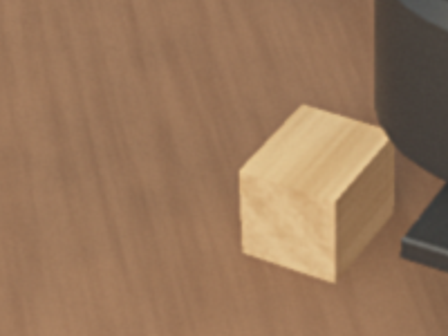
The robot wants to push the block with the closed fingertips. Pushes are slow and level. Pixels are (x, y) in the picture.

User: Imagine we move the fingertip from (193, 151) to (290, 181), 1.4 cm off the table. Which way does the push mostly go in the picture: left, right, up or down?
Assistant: right

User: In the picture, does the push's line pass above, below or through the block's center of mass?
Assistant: Through it

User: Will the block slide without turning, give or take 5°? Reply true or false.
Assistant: true
